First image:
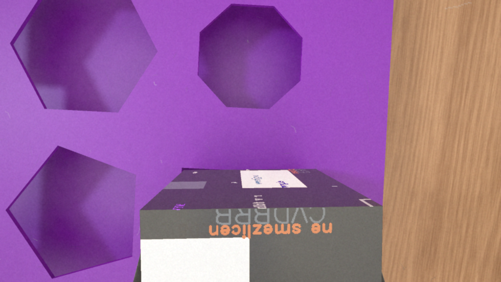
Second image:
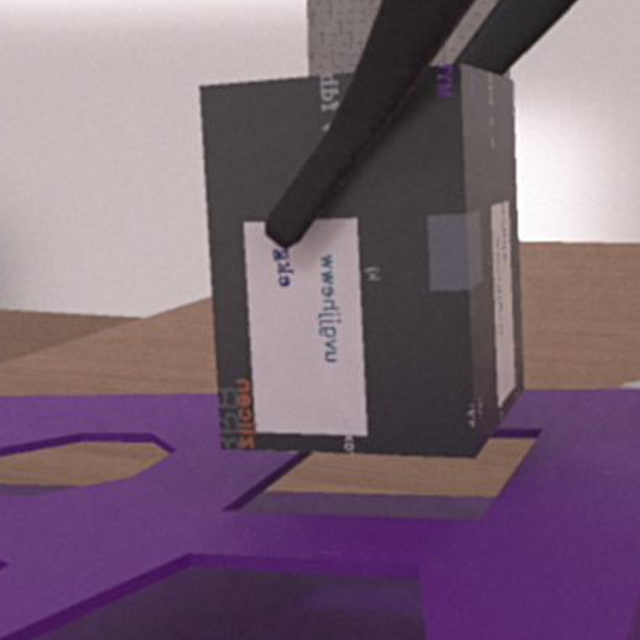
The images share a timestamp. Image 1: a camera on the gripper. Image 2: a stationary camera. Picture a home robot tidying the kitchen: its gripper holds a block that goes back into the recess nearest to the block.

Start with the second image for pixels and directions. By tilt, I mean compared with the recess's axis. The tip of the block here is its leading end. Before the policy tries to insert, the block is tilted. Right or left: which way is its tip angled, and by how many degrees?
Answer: Left, 3 degrees

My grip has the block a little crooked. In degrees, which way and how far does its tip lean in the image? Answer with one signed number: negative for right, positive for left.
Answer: 3°

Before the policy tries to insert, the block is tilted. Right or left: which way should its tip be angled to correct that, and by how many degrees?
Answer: Right, 3 degrees

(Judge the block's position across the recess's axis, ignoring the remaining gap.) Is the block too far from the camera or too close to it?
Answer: Too far from the camera, by 4 mm.

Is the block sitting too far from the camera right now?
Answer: Yes

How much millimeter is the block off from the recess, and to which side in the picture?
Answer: 1 mm to the left

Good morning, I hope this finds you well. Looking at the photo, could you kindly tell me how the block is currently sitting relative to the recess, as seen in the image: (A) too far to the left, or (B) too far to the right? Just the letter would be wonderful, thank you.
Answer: A
